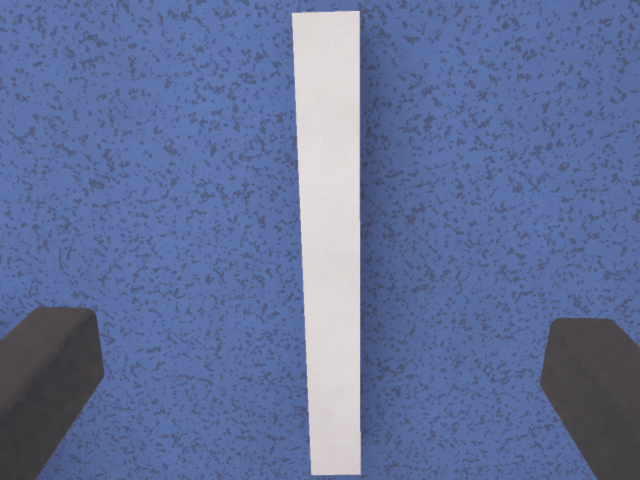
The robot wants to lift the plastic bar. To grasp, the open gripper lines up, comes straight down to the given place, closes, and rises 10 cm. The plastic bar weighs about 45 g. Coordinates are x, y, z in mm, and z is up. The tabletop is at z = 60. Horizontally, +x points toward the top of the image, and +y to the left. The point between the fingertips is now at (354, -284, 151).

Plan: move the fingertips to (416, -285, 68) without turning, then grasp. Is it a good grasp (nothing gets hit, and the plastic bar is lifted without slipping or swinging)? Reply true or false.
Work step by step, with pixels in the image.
Open fingertips: (188, 7) and (471, 11)
Their height above the table: 8 mm
Way in: clear.
The fingers overlap it by 9 mm from their tips.
Width at the pads: 18 mm
Once gripped, the pads press on it head-on.
Weight: about 45 g
Center of mass: (331, 269), 79 mm horizontally from the middle of where it's gripped
The pads can hold that.
Answer: true

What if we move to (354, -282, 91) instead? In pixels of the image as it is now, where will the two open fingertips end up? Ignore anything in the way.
(177, 234) and (460, 240)

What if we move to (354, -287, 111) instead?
(177, 261) and (499, 268)

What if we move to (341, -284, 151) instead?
(111, 398) and (533, 407)
